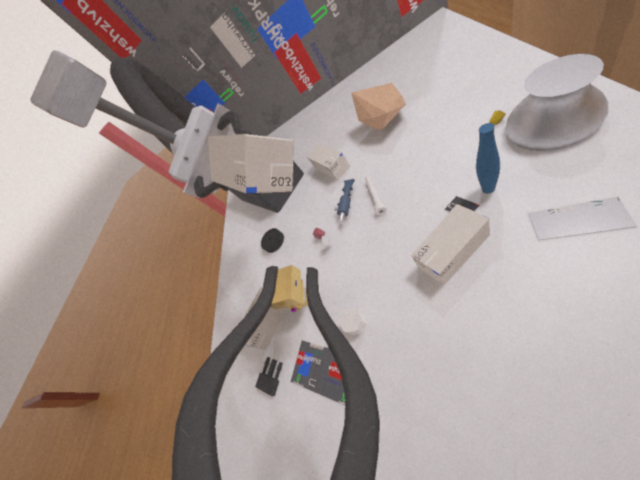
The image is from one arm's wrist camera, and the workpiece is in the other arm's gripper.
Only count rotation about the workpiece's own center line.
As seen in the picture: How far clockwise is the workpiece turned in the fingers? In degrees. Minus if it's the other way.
-24

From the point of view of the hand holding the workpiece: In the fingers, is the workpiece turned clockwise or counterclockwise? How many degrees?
Clockwise, 24 deg

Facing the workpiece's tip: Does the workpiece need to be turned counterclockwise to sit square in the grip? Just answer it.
No
